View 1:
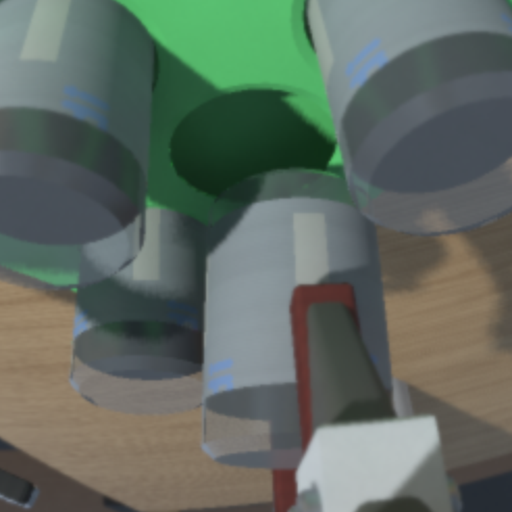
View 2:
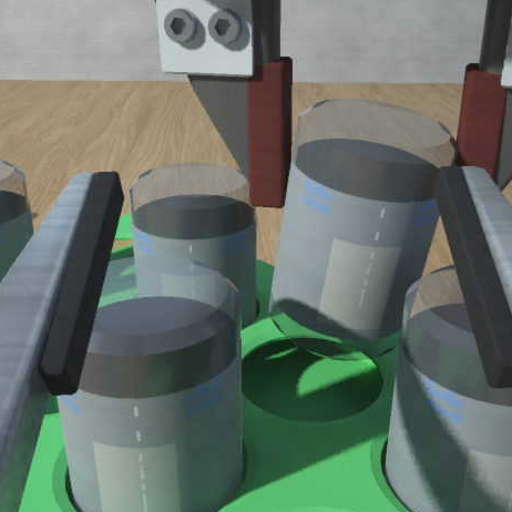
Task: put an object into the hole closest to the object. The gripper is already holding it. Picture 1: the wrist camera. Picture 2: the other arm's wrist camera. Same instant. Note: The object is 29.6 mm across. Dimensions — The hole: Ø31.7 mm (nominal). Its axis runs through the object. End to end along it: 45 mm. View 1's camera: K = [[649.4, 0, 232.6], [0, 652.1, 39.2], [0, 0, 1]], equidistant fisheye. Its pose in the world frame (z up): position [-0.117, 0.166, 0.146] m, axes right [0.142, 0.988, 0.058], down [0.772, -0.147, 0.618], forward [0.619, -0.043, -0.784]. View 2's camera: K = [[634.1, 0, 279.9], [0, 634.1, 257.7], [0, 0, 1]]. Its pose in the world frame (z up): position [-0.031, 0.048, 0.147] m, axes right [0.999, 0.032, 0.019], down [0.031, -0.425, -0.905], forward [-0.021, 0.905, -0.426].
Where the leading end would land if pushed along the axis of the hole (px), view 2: (332, 357)
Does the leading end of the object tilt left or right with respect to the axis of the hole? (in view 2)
Left
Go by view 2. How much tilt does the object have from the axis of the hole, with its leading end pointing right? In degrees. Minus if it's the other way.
-7
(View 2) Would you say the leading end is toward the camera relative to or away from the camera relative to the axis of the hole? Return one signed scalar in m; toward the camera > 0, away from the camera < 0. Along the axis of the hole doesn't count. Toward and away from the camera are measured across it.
-0.0056
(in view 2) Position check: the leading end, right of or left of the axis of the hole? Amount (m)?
Right, 0.0049 m
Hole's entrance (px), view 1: (254, 154)
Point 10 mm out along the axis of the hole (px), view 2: (311, 331)
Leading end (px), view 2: (335, 322)
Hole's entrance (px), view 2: (309, 371)
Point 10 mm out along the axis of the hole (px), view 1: (259, 196)
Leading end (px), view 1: (290, 206)
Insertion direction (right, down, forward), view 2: [-0.02, 0.90, 0.43]
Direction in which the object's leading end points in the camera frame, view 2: [-0.14, 0.85, 0.50]
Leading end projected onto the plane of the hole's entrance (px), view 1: (285, 168)
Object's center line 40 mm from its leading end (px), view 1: (298, 426)
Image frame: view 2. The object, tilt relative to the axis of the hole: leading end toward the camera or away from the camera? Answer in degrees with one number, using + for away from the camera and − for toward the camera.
+5
